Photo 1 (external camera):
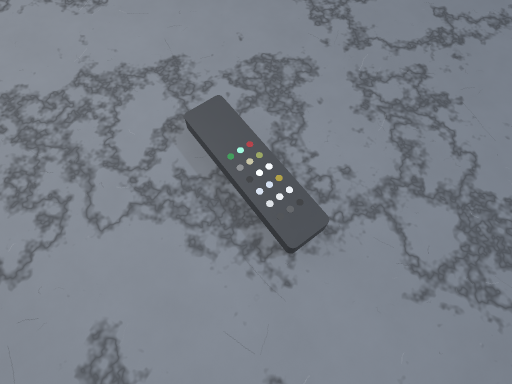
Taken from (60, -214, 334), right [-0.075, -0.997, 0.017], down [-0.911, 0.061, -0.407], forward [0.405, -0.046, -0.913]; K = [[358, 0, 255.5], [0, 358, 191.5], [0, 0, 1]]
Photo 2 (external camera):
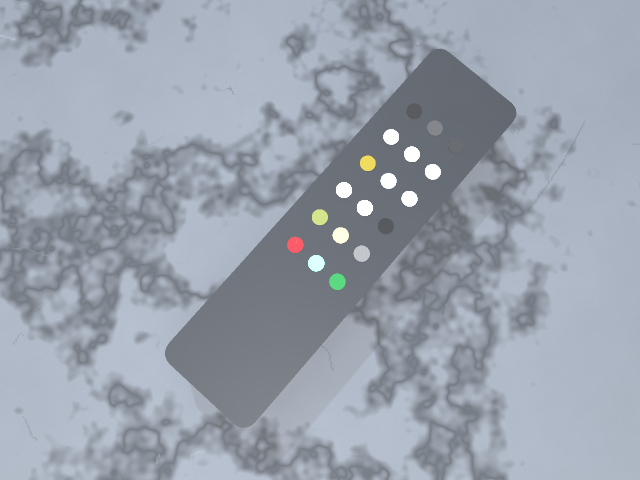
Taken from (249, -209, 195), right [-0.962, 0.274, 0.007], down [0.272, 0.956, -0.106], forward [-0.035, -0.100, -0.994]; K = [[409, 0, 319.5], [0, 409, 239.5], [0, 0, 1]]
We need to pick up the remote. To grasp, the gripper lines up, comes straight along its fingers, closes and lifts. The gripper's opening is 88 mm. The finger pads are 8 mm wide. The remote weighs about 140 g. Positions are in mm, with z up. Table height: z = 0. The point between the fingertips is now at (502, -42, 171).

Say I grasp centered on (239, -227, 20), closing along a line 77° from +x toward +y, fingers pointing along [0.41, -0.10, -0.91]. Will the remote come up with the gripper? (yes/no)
no

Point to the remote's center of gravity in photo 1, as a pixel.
(252, 168)
